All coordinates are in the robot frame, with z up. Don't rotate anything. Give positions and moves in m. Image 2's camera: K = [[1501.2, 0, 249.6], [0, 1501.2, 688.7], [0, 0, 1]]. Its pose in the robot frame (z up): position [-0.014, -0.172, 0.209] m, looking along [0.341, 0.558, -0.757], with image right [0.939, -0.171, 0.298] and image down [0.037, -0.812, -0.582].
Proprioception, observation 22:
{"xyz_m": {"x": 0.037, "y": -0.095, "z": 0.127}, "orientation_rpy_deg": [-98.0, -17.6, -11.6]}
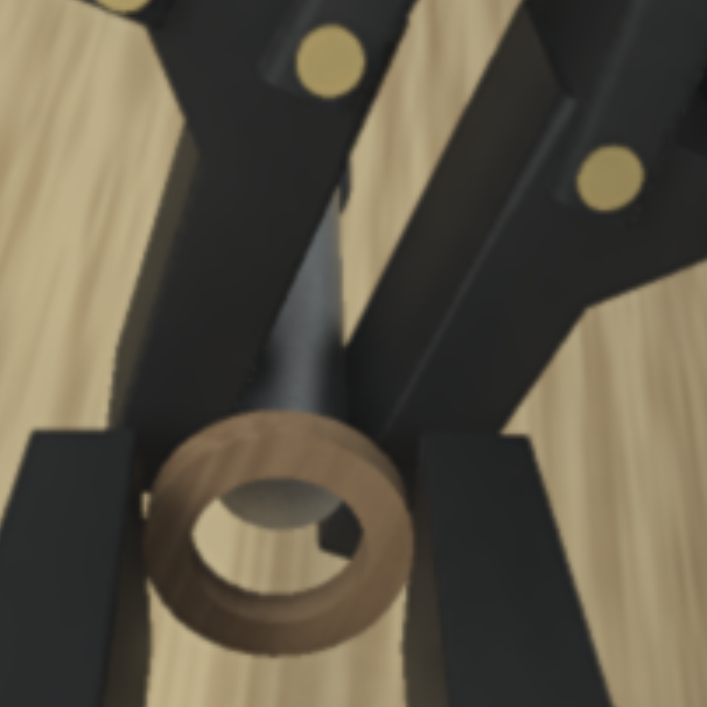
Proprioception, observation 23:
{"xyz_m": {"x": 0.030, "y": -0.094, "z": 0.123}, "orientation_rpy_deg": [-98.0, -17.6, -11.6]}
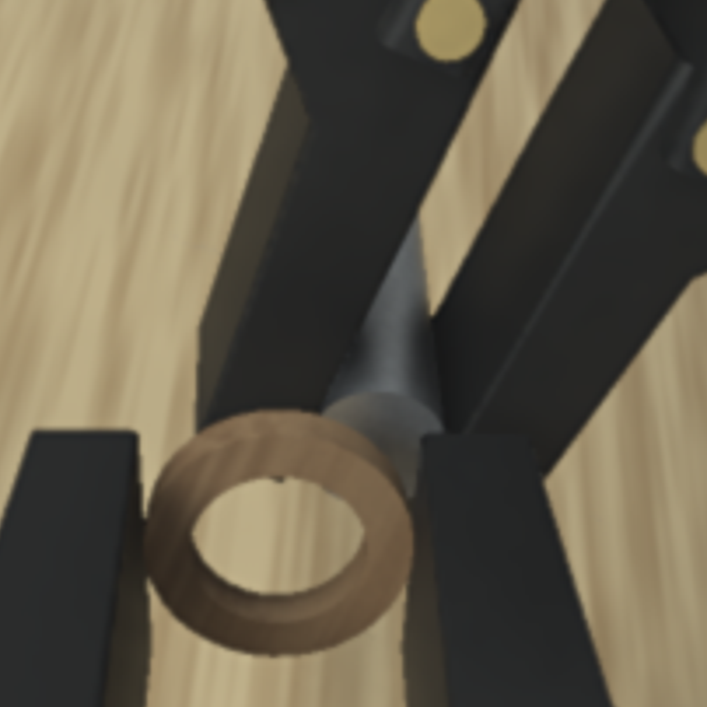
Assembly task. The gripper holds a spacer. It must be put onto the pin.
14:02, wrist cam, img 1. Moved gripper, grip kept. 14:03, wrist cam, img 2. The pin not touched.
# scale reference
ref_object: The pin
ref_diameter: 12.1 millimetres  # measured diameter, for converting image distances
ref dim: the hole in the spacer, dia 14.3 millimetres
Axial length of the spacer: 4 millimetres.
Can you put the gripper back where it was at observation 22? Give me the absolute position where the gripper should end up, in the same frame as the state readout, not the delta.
{"x": 0.037, "y": -0.095, "z": 0.127}
